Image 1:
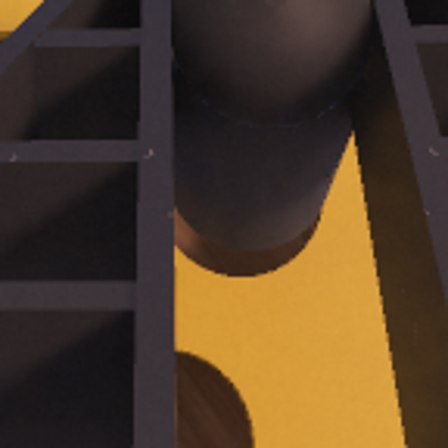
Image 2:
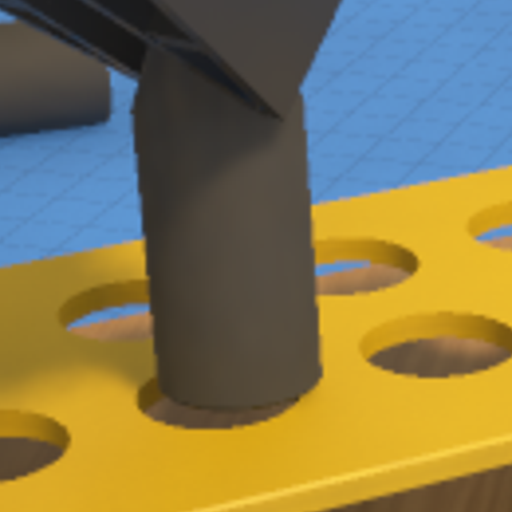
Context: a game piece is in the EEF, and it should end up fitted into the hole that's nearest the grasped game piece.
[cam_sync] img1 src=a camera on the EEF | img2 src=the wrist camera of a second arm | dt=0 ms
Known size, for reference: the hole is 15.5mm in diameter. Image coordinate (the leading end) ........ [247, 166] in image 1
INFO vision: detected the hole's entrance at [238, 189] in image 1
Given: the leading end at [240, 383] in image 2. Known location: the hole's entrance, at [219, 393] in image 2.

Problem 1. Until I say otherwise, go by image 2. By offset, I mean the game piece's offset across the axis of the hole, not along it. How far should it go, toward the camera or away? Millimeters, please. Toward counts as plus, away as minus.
+0.6 mm
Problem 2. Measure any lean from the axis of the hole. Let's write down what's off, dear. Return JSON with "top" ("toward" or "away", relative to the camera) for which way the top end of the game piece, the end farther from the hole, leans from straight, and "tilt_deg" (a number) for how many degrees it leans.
{"top": "away", "tilt_deg": 4}
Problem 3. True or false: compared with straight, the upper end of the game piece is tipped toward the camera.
False
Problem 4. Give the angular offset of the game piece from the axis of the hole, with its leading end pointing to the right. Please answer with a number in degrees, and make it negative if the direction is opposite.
0
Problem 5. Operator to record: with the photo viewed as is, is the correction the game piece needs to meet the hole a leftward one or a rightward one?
Leftward
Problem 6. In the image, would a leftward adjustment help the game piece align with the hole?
Yes
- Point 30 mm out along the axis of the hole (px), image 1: [274, 123]
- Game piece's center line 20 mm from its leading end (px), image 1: [256, 111]
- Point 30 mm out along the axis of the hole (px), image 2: [192, 78]
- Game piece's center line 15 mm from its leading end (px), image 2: [227, 227]
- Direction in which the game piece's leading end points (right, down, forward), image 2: [0.03, 0.89, 0.45]
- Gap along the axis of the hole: 0.06 cm
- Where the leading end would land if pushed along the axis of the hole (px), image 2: [241, 389]
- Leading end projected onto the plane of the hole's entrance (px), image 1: [246, 167]
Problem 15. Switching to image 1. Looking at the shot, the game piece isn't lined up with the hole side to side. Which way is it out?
Right
